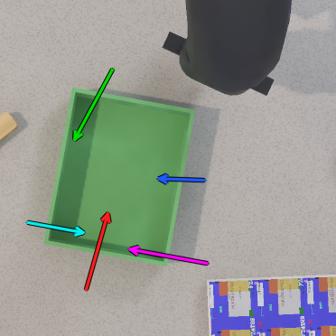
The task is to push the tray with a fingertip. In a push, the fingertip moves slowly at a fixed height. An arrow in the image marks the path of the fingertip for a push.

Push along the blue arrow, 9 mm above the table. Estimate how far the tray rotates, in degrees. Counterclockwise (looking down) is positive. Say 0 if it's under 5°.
0
